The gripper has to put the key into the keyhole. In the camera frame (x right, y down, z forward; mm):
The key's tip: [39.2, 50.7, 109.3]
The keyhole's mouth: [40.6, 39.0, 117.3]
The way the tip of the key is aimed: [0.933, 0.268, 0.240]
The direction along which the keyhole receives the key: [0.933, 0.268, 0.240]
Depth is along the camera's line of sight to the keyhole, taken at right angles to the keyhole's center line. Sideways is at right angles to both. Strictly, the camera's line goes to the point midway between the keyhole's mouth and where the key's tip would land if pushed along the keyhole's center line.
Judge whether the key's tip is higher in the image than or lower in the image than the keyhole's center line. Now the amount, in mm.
lower, 13.6 mm

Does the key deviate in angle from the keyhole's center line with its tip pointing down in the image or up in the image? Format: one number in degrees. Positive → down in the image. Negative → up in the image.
0

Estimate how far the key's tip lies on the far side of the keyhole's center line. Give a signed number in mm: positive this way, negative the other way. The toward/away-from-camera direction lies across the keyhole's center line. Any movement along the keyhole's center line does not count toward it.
-4.2
